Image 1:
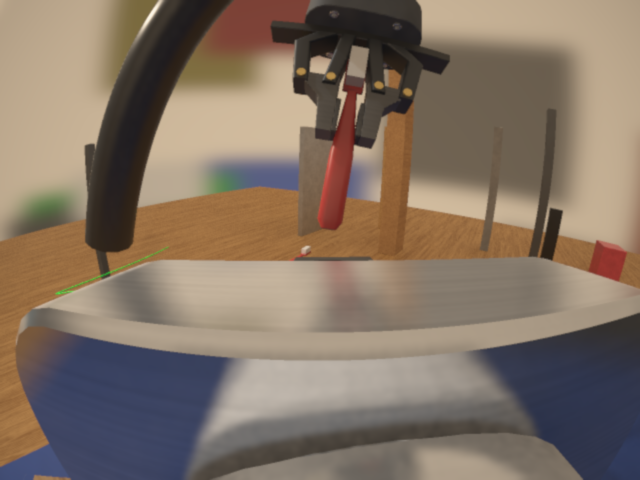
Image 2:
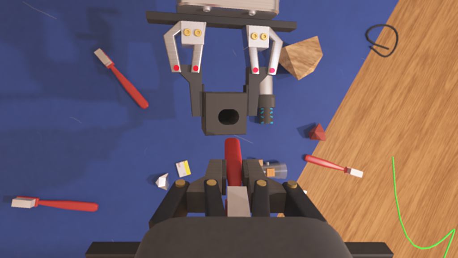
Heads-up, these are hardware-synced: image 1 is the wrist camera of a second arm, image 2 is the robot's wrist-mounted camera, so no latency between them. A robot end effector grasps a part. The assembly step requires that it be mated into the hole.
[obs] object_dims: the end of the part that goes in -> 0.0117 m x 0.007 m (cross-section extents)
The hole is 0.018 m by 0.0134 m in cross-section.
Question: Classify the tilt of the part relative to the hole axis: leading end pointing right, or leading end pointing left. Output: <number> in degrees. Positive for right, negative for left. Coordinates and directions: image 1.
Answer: -10.0
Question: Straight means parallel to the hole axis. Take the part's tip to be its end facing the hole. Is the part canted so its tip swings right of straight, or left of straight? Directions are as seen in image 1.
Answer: Left
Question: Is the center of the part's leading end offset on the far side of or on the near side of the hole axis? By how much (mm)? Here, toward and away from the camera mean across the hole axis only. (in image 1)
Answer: far side, 17.0 mm
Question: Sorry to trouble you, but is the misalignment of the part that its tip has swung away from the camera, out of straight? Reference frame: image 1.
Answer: No
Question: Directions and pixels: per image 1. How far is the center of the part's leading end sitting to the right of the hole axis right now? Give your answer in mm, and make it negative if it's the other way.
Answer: -0.6
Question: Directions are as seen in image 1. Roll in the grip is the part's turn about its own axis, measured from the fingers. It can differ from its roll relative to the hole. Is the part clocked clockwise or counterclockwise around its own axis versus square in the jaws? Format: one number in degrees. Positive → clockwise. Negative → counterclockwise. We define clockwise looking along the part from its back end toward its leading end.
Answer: 0.0
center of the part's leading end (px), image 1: (328, 229)
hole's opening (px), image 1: (329, 262)
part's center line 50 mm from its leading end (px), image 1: (345, 131)
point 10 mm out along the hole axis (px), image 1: (329, 238)
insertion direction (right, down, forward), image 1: [0.00, 0.99, 0.11]
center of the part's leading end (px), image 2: (231, 140)
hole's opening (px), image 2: (228, 116)
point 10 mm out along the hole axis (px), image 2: (231, 118)
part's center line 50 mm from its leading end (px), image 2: (234, 174)
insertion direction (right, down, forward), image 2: [-0.20, -0.17, 0.96]
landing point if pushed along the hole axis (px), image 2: (228, 136)
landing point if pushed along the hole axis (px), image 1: (328, 256)
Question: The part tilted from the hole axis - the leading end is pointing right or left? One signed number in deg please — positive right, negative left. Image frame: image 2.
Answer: 10.5
